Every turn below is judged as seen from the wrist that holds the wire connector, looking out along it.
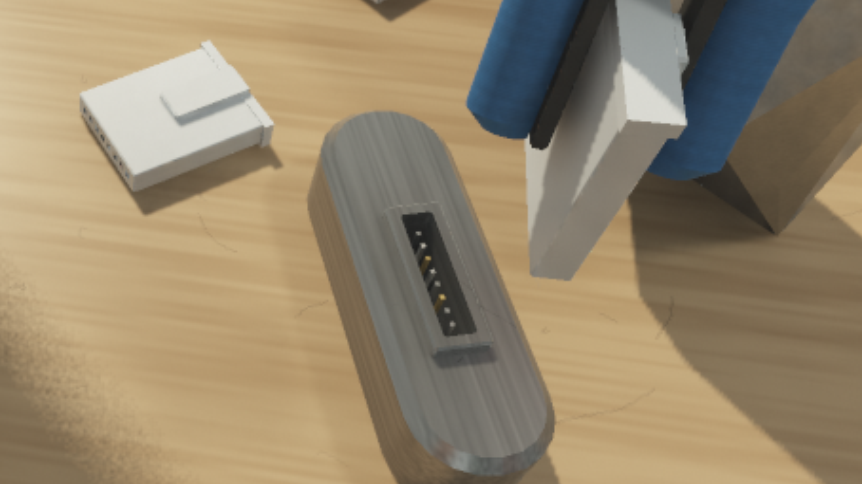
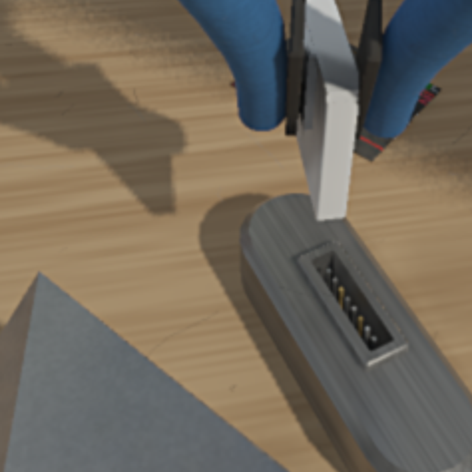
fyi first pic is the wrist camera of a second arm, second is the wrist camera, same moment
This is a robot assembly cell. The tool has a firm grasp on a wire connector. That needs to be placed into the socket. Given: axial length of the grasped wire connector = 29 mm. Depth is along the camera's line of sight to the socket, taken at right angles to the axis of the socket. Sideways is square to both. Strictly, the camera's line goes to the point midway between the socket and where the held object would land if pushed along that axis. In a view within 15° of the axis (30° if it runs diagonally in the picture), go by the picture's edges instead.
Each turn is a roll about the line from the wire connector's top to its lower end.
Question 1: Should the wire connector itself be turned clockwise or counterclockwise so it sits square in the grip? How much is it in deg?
11.5° clockwise
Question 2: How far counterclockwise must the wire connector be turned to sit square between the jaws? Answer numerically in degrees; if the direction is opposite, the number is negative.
-11.5
